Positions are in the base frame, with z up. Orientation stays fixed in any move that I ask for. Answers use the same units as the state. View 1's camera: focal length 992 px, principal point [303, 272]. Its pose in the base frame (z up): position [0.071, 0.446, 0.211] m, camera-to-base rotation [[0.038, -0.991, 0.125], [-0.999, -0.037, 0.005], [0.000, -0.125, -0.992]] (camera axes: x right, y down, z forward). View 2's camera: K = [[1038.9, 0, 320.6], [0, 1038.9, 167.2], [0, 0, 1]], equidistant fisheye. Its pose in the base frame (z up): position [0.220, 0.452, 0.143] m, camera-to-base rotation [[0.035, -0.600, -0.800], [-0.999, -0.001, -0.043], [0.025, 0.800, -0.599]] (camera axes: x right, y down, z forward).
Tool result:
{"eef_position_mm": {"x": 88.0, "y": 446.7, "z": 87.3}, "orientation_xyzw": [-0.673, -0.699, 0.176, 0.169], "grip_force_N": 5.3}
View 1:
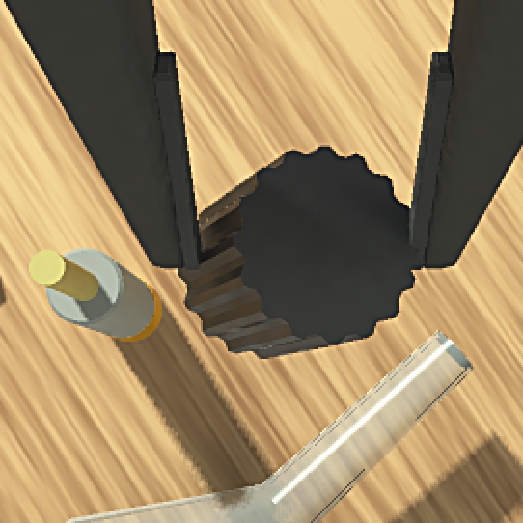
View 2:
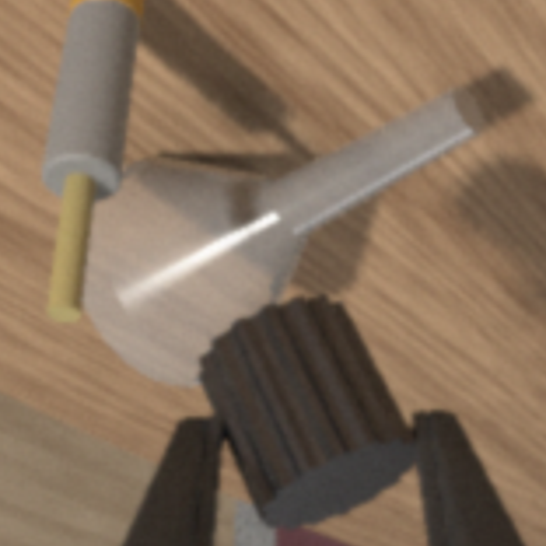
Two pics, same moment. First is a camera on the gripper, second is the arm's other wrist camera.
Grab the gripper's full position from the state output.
{"x": 88.0, "y": 446.7, "z": 87.3}
